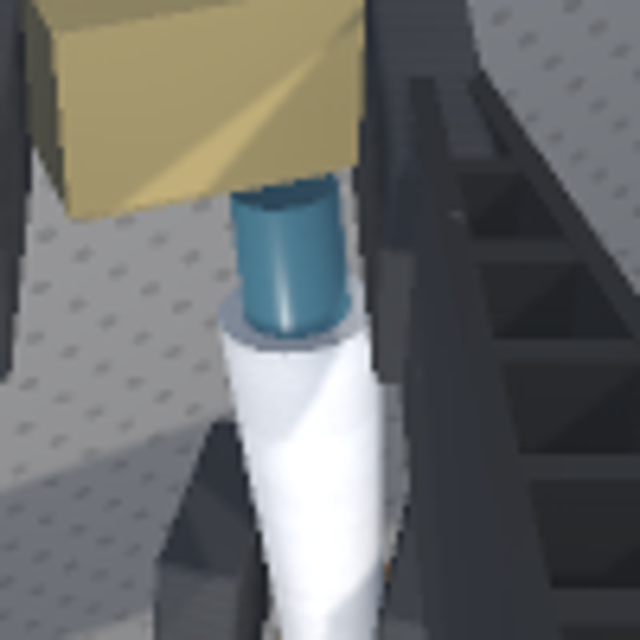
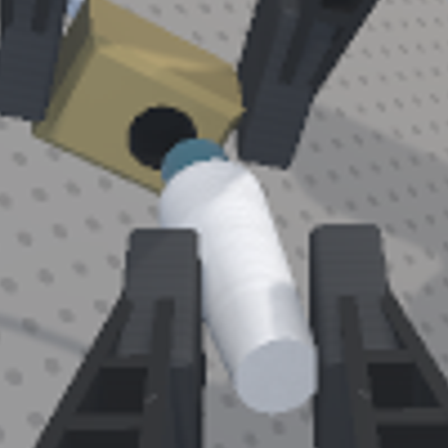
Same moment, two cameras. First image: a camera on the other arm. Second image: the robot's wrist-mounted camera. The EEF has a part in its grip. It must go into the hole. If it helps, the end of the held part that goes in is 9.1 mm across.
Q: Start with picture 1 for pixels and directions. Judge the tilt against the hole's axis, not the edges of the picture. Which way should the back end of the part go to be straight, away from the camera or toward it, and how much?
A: Away from the camera, 3 degrees.
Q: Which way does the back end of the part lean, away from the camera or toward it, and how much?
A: Toward the camera, 3 degrees.
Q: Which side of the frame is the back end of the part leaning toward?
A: Right
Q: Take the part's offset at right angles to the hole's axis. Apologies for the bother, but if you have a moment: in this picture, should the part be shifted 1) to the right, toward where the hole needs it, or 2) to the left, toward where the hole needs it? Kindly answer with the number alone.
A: 2
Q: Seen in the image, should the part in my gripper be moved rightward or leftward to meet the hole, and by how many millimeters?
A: Leftward, 4.4 mm
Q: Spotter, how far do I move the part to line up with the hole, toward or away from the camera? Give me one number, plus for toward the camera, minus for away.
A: +1.4 mm
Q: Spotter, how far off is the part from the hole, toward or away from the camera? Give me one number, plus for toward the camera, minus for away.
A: -1.4 mm
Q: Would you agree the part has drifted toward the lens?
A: No
